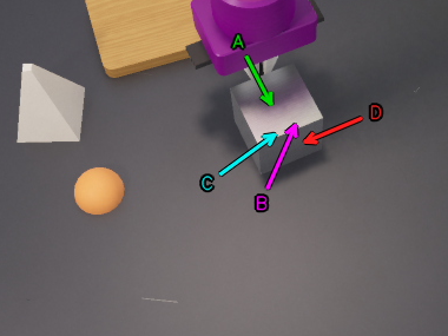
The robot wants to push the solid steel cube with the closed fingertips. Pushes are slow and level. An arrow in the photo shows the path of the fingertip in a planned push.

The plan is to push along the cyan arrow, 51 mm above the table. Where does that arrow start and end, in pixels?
From (220, 173) to (274, 134)

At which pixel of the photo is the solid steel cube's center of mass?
(277, 119)

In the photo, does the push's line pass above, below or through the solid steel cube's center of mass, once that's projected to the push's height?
Below it

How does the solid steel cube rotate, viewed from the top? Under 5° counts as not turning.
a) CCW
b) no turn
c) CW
a
